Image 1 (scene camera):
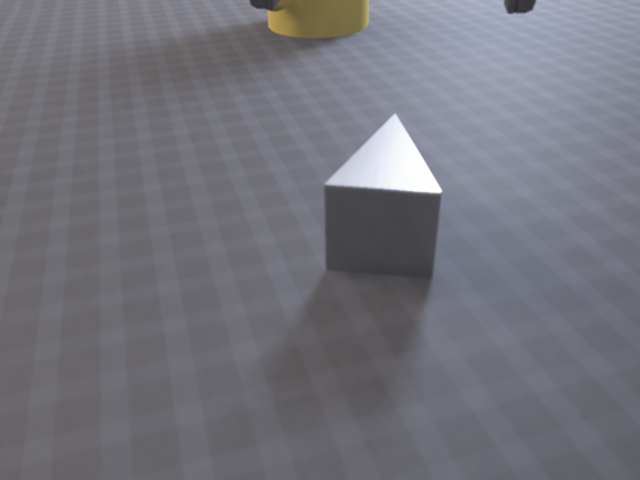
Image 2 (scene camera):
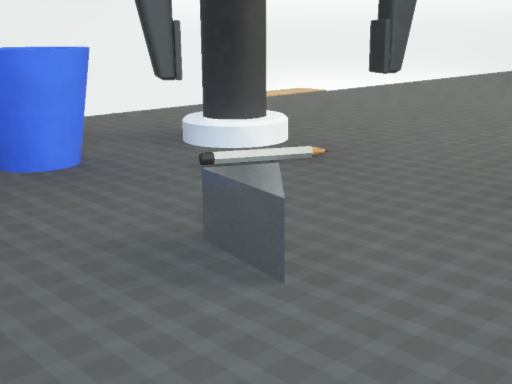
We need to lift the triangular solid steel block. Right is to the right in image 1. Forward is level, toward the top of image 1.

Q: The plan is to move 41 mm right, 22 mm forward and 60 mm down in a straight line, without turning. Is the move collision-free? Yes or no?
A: Yes
